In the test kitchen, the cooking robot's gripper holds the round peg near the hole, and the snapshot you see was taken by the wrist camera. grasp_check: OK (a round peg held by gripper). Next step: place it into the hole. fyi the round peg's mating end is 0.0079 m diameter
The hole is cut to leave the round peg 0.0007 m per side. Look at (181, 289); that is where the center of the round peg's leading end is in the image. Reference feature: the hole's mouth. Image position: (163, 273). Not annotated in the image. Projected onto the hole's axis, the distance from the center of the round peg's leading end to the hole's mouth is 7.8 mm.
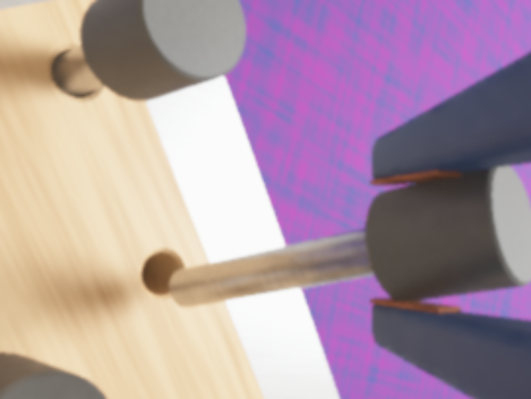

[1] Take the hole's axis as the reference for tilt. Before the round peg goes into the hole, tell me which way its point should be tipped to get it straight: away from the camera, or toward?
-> Away
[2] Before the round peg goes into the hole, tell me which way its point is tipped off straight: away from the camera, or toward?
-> Toward
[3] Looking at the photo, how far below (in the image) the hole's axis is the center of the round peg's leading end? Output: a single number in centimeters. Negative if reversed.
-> 0.28
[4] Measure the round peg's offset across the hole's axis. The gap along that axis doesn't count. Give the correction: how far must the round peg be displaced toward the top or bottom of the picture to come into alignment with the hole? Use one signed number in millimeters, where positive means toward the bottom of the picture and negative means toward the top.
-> -2.8 mm
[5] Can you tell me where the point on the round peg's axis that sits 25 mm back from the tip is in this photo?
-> (275, 270)
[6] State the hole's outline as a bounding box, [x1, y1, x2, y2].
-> [142, 251, 182, 295]
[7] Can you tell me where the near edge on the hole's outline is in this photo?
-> (142, 272)
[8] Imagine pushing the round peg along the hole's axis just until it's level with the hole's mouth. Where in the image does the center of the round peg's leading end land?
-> (162, 287)
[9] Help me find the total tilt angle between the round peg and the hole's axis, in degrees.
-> 14.6
